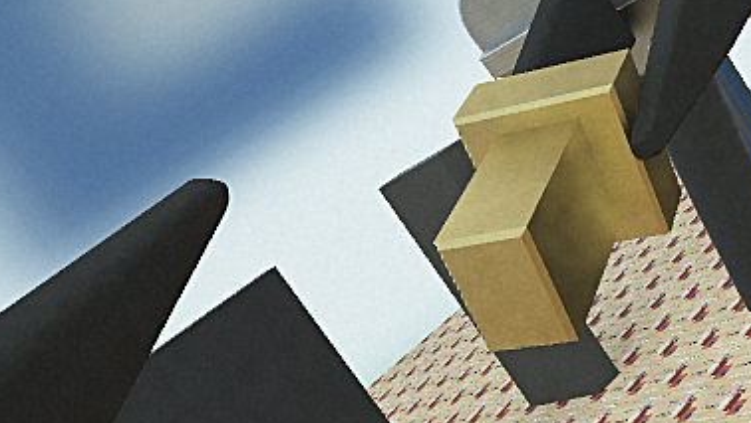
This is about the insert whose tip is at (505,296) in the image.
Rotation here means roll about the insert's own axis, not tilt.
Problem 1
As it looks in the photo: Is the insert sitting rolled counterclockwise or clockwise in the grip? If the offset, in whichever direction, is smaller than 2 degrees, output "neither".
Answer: Clockwise
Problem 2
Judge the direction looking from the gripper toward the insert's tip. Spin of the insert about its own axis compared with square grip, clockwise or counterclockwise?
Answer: Counterclockwise
